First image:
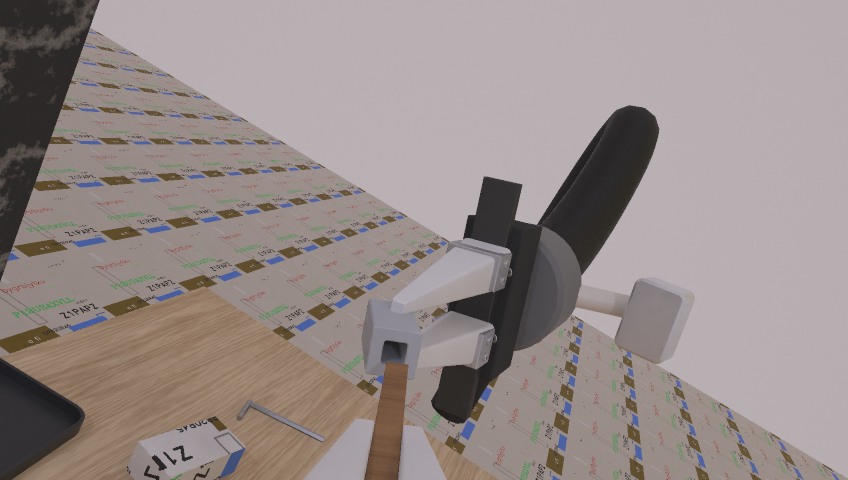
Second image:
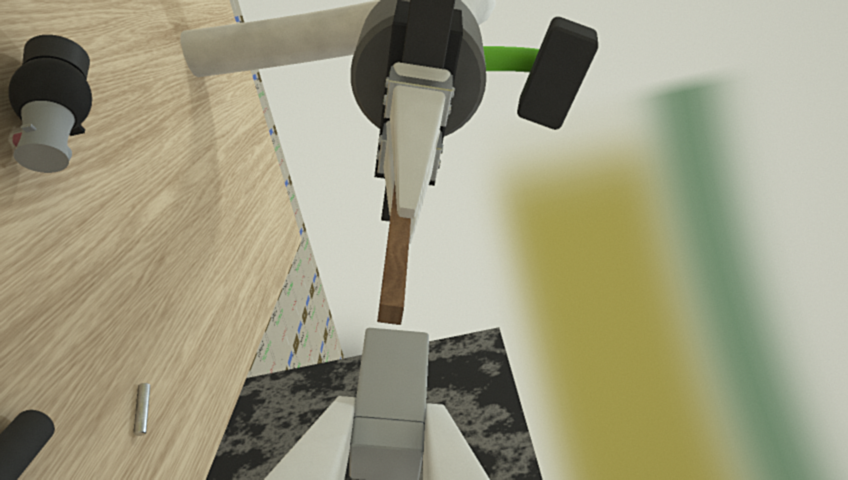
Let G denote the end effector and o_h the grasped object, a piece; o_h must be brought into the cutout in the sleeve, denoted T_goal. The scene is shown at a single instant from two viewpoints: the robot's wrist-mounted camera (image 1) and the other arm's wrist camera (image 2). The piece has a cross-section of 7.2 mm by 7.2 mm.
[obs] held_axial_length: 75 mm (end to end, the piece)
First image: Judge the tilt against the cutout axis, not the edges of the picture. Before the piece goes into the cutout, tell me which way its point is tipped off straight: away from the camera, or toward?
Away
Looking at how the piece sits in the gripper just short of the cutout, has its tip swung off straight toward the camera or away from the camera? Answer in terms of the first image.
Its tip has swung 3.1° away from the camera.
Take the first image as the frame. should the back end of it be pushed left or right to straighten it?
right
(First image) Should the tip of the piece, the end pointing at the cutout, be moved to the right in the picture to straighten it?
No
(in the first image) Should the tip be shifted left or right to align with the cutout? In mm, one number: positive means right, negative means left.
1
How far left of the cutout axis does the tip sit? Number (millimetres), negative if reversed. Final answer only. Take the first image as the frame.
1
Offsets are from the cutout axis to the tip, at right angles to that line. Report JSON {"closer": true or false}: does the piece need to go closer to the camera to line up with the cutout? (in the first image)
{"closer": true}
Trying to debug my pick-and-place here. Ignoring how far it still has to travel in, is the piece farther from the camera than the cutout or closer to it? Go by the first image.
Farther
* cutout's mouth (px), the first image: [394, 353]
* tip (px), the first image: [396, 373]
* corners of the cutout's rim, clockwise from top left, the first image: [384, 340], [408, 344], [403, 366], [379, 363]
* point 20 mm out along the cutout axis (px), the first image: [399, 376]
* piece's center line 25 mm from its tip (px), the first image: [391, 405]
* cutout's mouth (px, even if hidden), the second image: [395, 348]
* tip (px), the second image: [390, 314]
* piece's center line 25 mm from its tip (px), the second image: [395, 261]
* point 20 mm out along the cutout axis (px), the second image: [400, 293]
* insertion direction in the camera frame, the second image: [-0.04, 0.70, -0.72]
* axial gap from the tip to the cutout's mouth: 11 mm
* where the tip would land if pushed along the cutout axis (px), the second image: [387, 347]
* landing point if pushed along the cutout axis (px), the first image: [393, 360]
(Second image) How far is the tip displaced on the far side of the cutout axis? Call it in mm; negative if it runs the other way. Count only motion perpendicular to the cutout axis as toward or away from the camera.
0
